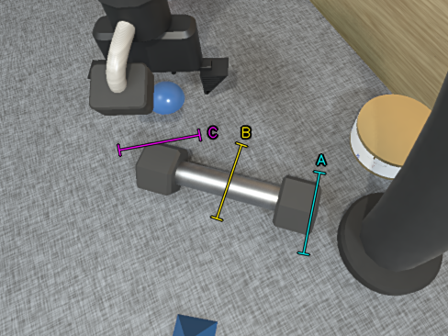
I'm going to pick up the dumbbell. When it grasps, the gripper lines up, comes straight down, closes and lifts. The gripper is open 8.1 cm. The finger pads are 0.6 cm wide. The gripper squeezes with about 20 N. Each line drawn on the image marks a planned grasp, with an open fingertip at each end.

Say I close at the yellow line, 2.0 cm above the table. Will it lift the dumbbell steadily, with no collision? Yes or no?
Yes
